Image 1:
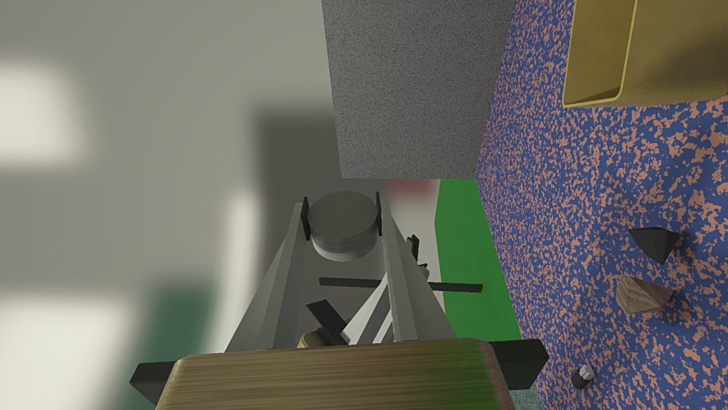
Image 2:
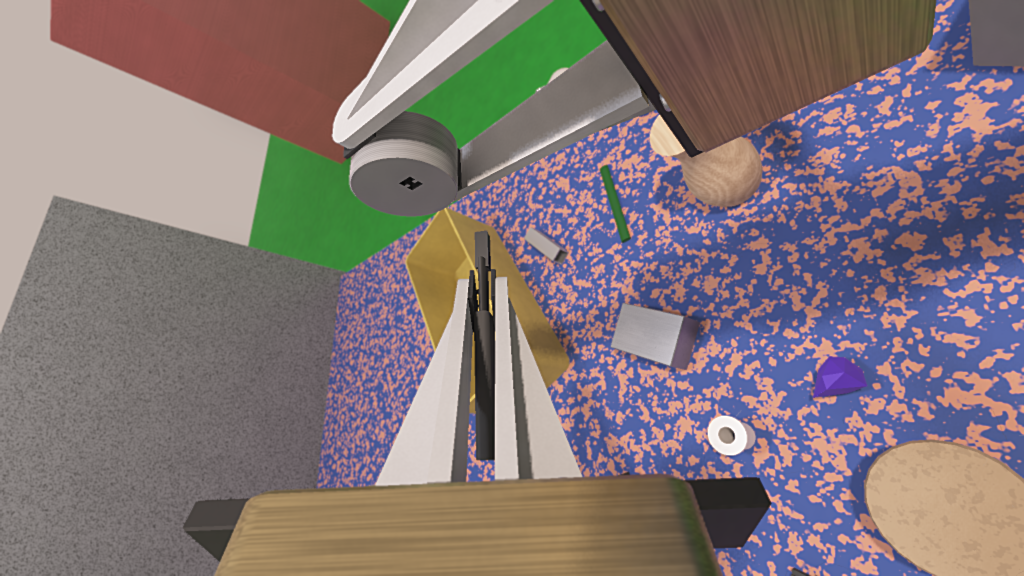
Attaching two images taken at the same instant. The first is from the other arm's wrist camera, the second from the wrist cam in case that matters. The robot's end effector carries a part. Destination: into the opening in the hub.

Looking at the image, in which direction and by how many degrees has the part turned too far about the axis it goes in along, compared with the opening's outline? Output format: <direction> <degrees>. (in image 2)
clockwise 28

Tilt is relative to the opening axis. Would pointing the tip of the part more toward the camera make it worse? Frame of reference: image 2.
No

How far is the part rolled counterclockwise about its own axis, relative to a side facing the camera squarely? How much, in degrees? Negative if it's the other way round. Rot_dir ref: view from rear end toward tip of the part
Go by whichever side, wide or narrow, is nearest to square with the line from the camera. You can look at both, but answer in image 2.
13

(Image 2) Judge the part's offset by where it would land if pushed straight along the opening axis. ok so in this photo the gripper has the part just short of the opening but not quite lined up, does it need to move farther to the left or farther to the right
farther to the left

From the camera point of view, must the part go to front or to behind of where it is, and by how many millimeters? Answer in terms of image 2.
To front, 26 mm

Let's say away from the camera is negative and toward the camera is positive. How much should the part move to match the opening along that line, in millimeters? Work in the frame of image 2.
+26 mm
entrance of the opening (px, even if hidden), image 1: (343, 242)
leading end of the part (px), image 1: (413, 238)
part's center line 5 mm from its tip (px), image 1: (412, 245)
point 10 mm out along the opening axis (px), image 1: (345, 255)
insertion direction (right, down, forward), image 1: [-0.06, -0.75, -0.65]
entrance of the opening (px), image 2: (411, 183)
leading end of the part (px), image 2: (482, 234)
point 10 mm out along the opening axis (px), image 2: (409, 212)
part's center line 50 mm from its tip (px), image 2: (485, 372)
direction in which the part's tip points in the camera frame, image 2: [-0.04, -0.92, 0.39]
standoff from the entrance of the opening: 3 mm
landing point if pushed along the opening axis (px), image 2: (482, 226)
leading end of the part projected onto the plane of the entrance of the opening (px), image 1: (413, 234)

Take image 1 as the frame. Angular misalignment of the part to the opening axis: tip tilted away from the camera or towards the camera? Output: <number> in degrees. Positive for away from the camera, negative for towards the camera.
1

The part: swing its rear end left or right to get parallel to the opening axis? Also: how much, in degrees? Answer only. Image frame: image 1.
right, 1 degree
